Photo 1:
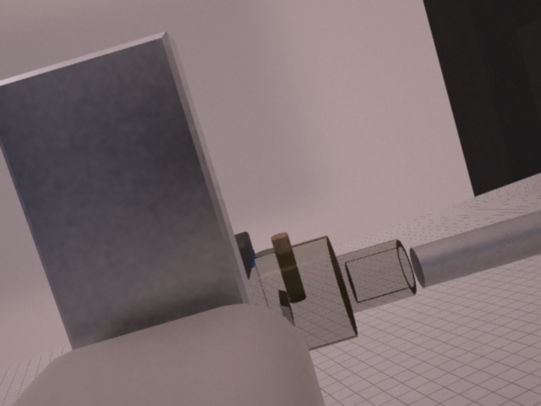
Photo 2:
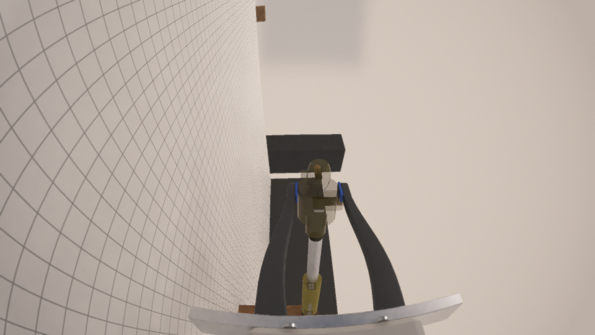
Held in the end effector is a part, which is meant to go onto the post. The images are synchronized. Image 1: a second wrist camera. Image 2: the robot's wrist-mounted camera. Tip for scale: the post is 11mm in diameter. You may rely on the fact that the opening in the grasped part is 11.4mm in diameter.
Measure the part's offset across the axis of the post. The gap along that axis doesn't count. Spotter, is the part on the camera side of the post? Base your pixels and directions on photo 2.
No
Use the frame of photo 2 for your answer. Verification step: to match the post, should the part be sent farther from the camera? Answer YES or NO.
NO
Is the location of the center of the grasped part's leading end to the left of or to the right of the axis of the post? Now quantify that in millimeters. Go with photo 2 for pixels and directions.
left, 1 mm
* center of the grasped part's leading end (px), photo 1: (406, 266)
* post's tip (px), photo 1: (417, 267)
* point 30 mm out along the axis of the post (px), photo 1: (308, 299)
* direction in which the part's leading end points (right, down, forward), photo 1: [0.96, -0.28, -0.01]
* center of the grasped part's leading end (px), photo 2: (315, 231)
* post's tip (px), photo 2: (315, 236)
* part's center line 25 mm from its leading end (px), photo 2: (316, 207)
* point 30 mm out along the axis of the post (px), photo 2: (317, 207)
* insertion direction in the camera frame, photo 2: [0.00, 0.87, 0.50]
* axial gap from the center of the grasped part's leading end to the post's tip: 2 mm
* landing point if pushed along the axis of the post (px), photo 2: (315, 232)
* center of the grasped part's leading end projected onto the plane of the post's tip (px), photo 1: (413, 264)
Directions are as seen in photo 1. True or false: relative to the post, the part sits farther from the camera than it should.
True
